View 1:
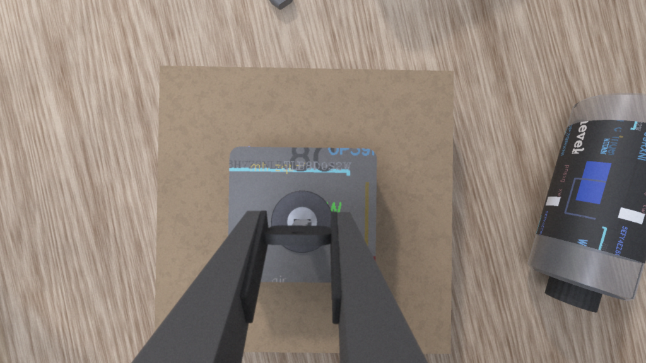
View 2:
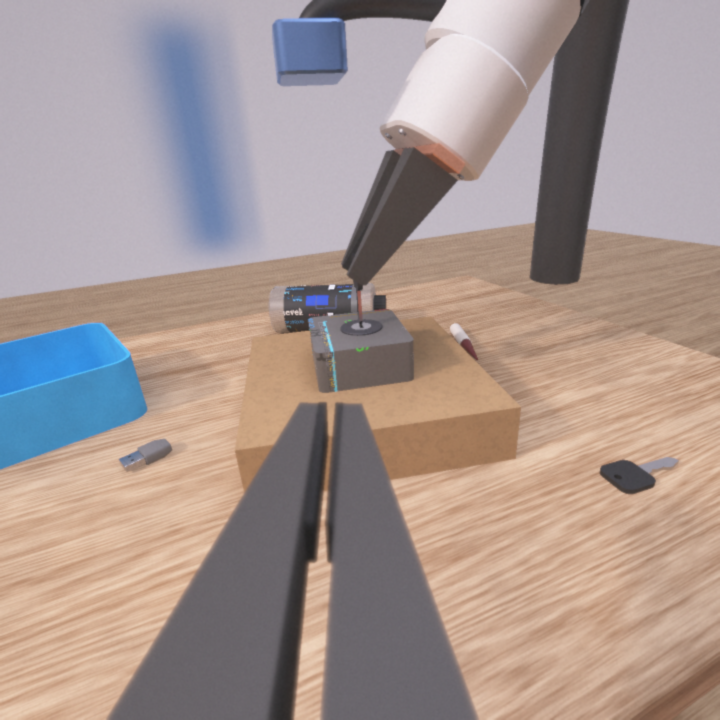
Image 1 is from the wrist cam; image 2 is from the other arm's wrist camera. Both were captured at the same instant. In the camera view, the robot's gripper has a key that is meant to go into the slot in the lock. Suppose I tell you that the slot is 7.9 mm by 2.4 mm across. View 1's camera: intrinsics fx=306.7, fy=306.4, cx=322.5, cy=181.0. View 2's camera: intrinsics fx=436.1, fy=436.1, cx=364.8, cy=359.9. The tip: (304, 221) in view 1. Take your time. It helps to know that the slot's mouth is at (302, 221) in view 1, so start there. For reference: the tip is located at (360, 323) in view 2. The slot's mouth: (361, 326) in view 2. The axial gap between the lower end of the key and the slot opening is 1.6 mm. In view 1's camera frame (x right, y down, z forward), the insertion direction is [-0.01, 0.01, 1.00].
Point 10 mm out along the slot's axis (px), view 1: (300, 224)
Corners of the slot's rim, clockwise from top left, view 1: (293, 219), (310, 219), (310, 224), (293, 224)
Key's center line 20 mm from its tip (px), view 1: (301, 227)
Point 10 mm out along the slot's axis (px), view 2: (360, 312)
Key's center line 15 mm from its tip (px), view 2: (359, 302)
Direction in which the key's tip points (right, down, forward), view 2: [0.06, 0.91, 0.42]
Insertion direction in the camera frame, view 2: [0.06, 0.91, 0.42]
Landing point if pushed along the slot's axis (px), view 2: (360, 325)
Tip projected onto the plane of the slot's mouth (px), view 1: (304, 221)
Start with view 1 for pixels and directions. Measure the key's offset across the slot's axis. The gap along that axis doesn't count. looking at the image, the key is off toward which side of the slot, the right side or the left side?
the right side
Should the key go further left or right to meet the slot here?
left
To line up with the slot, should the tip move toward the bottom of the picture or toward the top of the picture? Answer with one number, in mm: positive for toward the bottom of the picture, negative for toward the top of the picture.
0
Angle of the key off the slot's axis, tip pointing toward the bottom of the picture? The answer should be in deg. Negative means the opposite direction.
0
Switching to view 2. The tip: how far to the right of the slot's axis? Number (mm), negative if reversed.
0
